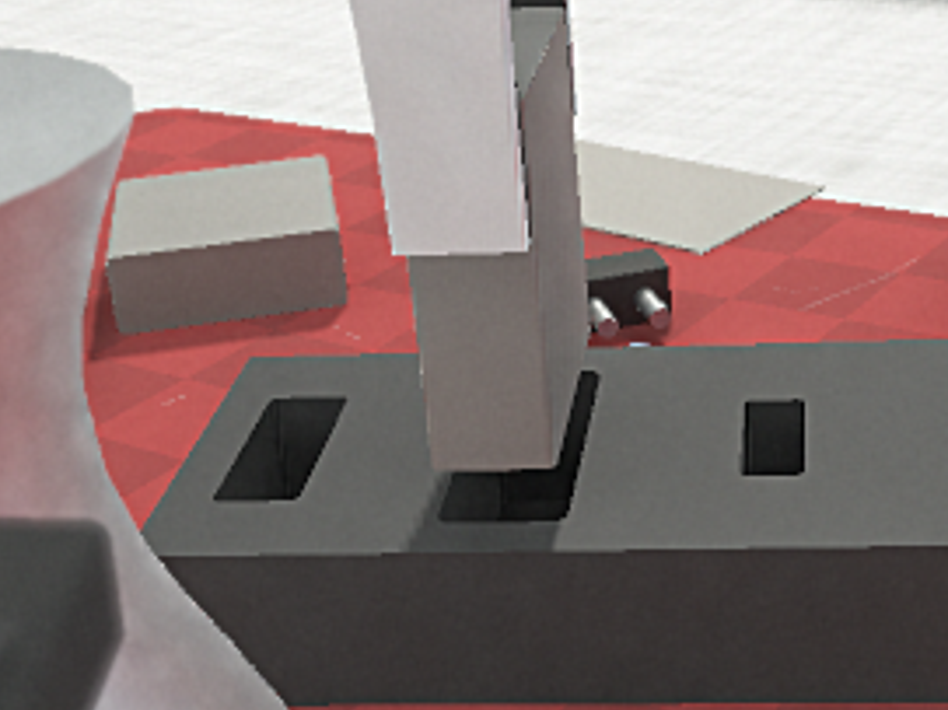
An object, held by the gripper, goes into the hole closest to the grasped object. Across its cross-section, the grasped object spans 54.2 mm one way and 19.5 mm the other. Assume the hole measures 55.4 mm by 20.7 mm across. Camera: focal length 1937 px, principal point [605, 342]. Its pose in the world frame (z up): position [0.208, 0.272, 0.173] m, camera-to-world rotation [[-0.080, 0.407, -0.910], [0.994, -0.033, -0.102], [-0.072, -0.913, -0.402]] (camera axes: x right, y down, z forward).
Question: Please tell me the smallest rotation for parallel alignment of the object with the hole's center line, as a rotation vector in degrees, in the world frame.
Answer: [0, 0, 0]
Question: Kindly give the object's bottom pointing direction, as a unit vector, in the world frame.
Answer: [0.00, 0.00, -1.00]
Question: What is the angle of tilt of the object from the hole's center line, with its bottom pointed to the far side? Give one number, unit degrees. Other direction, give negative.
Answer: 0
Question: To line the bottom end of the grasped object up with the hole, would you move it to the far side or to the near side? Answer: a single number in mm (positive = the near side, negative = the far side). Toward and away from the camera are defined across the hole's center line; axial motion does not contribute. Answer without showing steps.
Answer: -1.6
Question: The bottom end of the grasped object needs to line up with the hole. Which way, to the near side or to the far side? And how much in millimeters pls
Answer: Far side, 1.6 mm
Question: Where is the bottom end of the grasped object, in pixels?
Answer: [516, 393]
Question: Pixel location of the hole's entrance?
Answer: [524, 441]
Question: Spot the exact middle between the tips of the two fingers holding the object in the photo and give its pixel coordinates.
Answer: [493, 176]
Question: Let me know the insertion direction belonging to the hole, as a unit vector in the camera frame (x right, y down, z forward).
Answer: [0.07, 0.91, 0.40]
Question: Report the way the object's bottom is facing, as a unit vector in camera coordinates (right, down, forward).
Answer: [0.07, 0.91, 0.40]
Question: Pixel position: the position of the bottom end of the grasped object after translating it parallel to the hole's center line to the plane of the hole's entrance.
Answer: [522, 446]
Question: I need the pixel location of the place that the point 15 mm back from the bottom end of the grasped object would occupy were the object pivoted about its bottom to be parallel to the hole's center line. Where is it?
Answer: [508, 310]
